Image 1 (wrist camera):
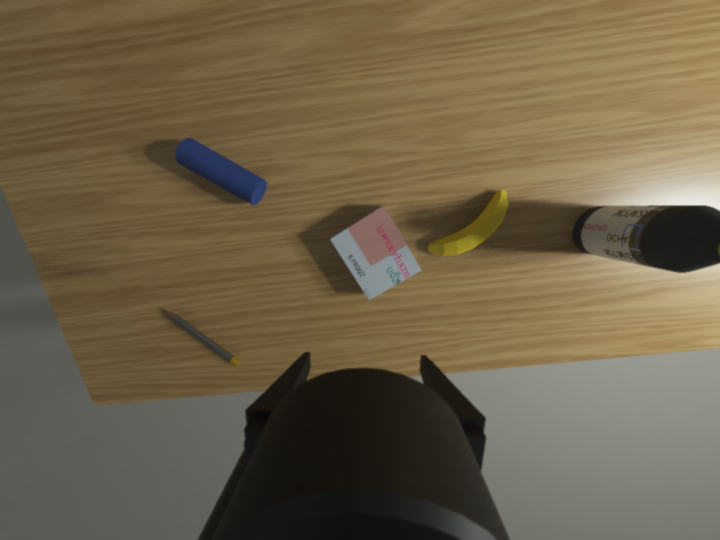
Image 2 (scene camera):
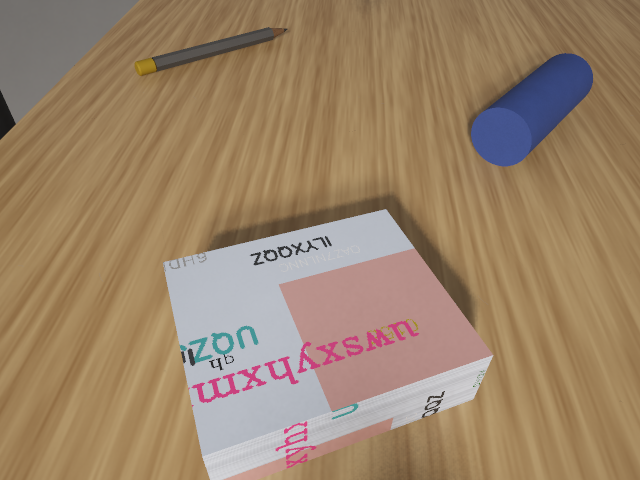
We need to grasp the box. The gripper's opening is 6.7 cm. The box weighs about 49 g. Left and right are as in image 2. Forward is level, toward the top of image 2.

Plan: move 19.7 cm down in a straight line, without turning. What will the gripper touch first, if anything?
The box
